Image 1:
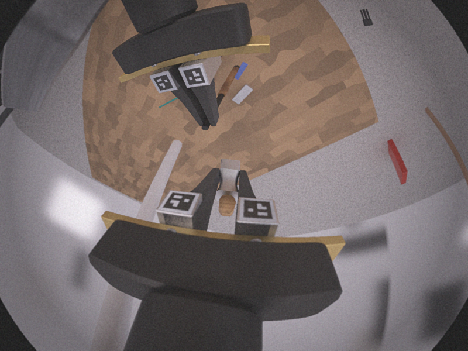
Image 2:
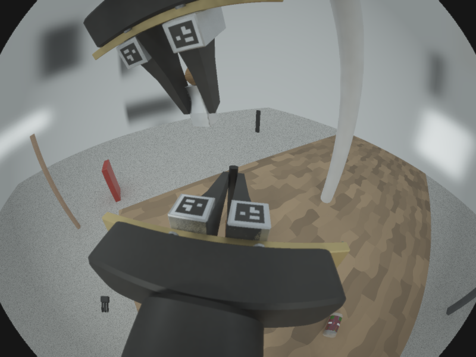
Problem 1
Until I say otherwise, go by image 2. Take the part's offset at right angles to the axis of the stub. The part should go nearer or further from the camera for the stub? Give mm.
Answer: Nearer, 23.8 mm.
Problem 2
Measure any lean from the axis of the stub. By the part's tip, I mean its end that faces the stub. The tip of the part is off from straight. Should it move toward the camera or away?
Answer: toward
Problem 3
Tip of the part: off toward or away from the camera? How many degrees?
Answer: Away, 4.8°
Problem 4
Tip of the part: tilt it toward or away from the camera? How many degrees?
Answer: Toward, 4.8°
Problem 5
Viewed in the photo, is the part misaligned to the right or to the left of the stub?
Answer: Left
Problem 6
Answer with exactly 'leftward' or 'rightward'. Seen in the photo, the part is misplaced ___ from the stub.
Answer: leftward
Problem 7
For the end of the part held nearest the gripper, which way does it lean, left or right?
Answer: left
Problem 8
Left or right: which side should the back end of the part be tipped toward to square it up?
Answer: Right
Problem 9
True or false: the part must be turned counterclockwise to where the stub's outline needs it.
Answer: True
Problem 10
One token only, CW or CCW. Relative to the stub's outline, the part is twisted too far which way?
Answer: CW
